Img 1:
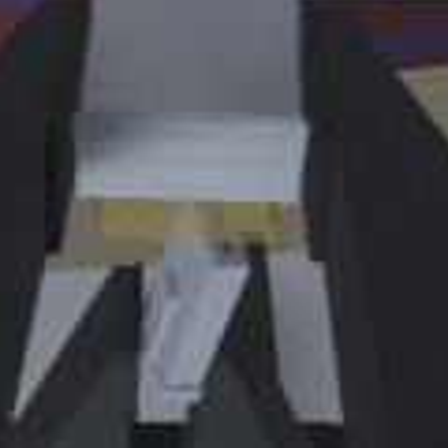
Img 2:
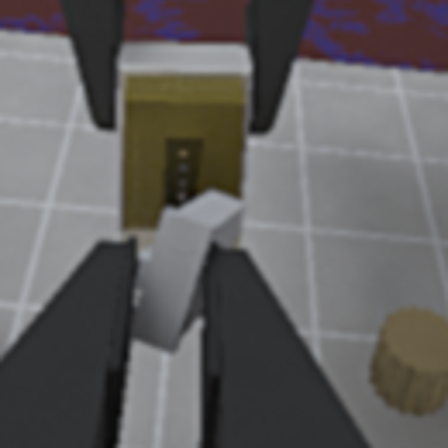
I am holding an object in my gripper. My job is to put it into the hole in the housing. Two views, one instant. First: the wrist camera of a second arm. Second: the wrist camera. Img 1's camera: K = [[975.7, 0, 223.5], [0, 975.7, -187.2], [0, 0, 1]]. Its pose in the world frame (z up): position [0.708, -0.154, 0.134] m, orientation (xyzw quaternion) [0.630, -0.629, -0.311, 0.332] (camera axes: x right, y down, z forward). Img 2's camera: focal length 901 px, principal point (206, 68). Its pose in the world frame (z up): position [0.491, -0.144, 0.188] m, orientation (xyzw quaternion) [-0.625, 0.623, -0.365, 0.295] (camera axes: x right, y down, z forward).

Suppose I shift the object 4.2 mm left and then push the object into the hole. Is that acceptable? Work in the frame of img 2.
No. Swing the object's back end 14° right and 19° away from the camera, pivoting on its tip. Roll it 13° counterclockwise, as seen from its back end. Then make that move, and guide it straight in.
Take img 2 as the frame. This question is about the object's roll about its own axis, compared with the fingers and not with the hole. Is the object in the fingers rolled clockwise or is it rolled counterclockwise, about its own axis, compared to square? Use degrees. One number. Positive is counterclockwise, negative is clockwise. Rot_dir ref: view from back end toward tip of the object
-13
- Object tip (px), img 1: (219, 224)
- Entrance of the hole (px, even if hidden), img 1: (190, 133)
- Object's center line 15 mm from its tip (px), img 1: (184, 309)
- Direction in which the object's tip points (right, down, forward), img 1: [0.31, -0.89, -0.32]
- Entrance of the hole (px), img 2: (182, 179)
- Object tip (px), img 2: (215, 243)
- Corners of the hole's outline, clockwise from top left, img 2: (165, 137), (202, 138), (199, 220), (163, 219)
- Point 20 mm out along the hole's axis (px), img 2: (183, 244)
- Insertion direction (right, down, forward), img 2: [-0.03, -0.31, 0.95]
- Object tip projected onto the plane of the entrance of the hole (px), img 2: (210, 179)
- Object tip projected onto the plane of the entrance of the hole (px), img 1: (226, 135)
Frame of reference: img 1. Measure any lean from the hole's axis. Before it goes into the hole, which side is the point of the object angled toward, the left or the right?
It's angled toward the right.
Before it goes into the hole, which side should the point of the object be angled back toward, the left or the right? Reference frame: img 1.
It should be angled back toward the left.
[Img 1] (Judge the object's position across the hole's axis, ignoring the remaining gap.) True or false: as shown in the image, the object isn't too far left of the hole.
True
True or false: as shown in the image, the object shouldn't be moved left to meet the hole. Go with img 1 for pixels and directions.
False
